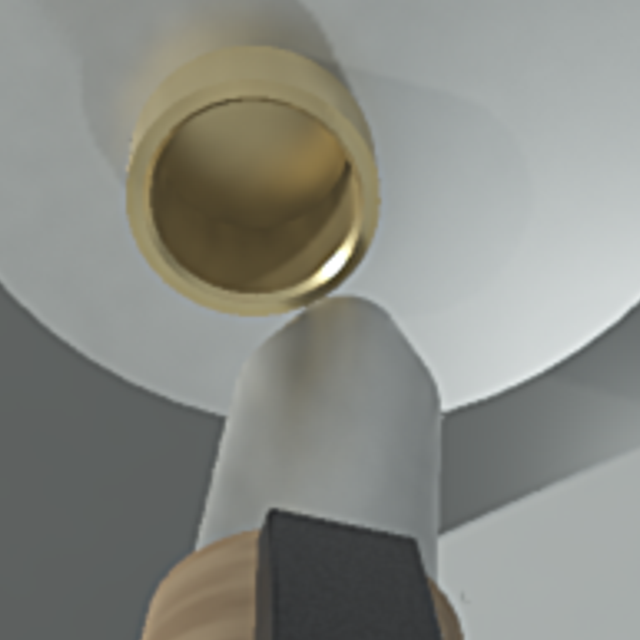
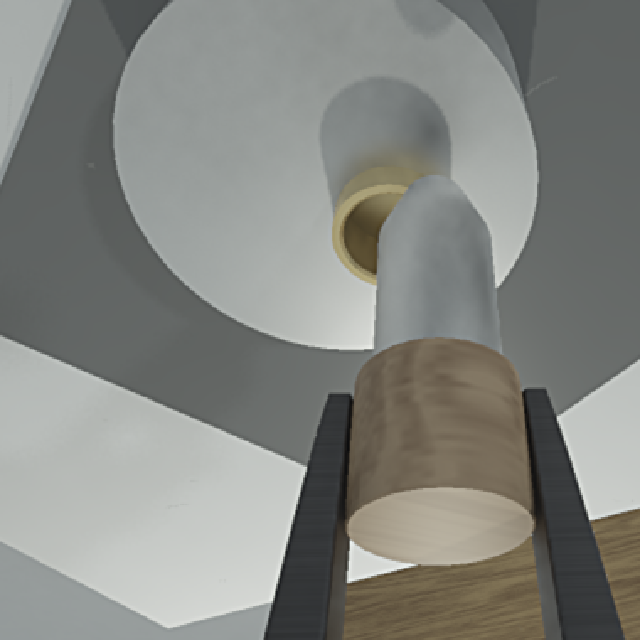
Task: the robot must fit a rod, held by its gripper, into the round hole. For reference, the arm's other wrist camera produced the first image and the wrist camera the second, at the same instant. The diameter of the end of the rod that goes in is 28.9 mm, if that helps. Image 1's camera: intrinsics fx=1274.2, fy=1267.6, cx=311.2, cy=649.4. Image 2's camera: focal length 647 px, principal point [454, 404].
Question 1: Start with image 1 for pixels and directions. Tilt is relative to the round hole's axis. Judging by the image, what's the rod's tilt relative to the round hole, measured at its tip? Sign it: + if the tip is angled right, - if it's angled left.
7.0°

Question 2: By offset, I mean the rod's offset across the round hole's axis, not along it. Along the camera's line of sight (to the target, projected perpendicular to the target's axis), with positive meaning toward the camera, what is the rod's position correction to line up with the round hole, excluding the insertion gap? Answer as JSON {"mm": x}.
{"mm": 18.1}

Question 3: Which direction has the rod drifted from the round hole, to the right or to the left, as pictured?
It has drifted to the right.

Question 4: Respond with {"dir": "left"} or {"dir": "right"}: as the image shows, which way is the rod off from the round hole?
{"dir": "right"}

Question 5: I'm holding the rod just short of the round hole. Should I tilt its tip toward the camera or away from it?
Toward the camera.

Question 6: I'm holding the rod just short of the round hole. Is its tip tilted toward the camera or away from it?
Away from the camera.
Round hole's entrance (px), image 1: [253, 206]
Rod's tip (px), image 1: [345, 345]
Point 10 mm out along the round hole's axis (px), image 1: [253, 243]
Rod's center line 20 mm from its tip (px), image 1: [334, 424]
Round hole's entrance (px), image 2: [392, 240]
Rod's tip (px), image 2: [434, 201]
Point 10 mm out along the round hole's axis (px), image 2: [391, 259]
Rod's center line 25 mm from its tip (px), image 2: [435, 266]
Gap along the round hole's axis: 8.7 mm
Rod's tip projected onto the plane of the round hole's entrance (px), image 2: [433, 185]
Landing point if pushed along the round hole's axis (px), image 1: [342, 313]

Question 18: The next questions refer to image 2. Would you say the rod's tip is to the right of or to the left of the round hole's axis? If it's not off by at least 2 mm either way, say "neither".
Right

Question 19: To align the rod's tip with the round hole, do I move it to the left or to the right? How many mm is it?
Left, 11.8 mm
